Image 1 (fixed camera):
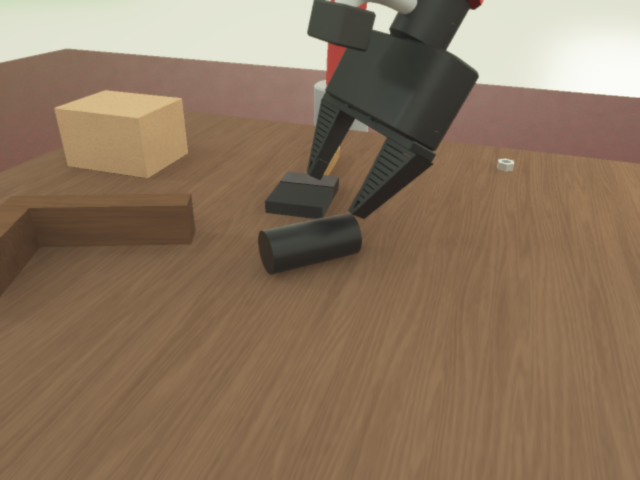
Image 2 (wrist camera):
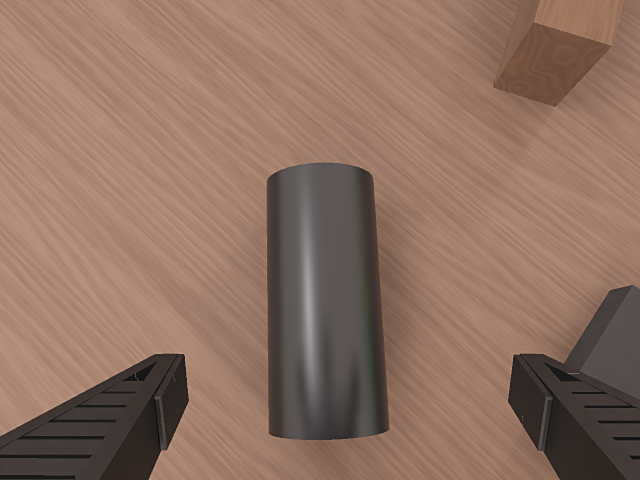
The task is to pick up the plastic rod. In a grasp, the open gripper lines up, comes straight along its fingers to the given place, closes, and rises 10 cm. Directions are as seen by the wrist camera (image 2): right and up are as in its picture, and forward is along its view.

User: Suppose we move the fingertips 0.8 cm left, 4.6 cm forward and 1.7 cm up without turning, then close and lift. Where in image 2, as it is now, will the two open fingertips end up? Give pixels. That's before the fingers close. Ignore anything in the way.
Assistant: (204, 279) and (425, 279)

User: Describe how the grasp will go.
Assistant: It's held firmly, and lifts cleanly.

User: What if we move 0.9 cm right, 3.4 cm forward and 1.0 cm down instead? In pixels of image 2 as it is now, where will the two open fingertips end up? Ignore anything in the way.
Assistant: (251, 376) and (492, 377)

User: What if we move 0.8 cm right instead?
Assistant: (225, 377) and (548, 377)

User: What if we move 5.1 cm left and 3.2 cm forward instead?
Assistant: (33, 344) and (278, 344)
